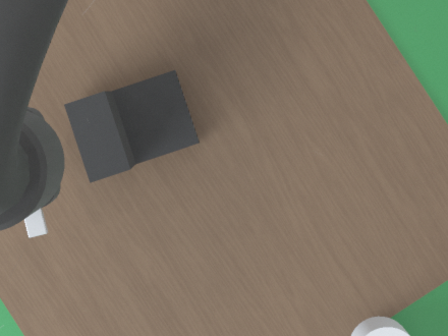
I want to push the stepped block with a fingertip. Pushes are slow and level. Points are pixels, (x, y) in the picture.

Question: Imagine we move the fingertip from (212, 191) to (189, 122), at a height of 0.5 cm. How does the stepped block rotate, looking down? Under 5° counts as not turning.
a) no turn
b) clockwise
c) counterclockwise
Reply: c
